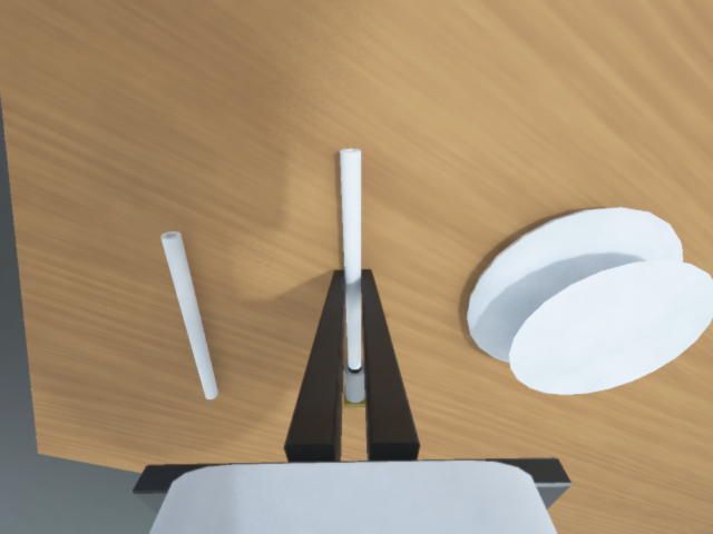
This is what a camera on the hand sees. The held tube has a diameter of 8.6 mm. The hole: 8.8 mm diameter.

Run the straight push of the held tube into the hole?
Yes. It's lined up and straight, so slide it straight in.
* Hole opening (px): (354, 366)
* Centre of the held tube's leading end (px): (354, 364)
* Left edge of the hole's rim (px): (348, 367)
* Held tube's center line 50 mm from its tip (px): (353, 307)
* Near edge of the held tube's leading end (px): (354, 369)
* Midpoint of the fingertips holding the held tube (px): (353, 273)
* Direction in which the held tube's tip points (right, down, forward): [0.01, 0.84, 0.54]
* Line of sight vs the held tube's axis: 38°
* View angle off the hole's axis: 37°
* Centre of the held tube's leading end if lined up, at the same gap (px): (354, 364)
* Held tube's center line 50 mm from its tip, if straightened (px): (353, 307)
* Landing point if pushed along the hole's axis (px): (354, 366)
